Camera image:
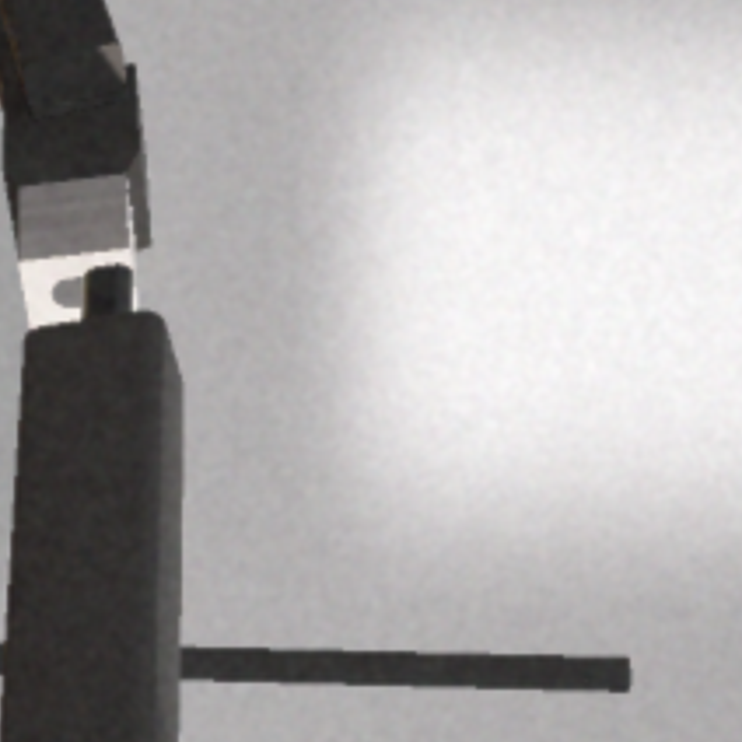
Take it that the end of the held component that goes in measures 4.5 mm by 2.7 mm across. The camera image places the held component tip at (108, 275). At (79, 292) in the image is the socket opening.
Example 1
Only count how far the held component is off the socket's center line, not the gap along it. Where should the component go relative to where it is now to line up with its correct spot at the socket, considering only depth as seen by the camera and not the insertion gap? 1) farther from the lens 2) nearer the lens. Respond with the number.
1
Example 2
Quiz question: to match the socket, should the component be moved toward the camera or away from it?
Away from it
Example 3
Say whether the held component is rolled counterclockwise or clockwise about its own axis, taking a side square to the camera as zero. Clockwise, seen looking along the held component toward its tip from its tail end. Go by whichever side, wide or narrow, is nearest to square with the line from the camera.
counterclockwise
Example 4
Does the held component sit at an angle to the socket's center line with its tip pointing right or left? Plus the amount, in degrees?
right, 3 deg
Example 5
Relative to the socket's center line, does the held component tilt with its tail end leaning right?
no
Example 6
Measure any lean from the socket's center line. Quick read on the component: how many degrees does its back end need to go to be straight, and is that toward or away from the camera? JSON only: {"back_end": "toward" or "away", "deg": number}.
{"back_end": "toward", "deg": 7}
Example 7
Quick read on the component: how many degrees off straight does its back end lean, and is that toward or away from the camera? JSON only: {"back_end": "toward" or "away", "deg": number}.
{"back_end": "away", "deg": 7}
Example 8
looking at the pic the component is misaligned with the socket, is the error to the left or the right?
to the right
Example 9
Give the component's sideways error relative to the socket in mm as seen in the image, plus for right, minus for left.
+2.6 mm
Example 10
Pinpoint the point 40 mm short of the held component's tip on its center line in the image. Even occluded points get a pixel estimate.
(93, 656)
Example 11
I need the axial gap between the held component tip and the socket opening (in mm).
5.8 mm
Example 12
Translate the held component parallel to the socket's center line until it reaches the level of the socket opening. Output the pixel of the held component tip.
(106, 235)
